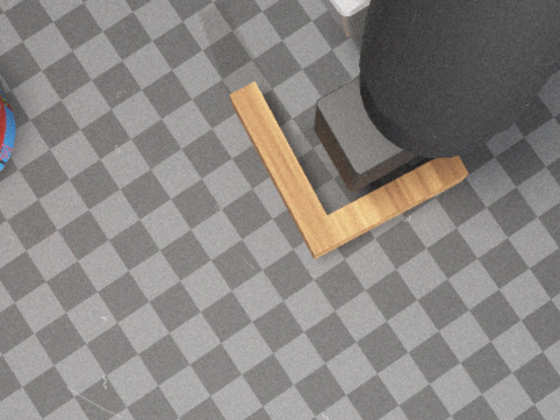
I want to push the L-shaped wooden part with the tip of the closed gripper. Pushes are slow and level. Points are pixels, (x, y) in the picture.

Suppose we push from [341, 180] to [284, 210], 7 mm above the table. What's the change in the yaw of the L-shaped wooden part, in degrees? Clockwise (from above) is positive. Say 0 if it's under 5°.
0
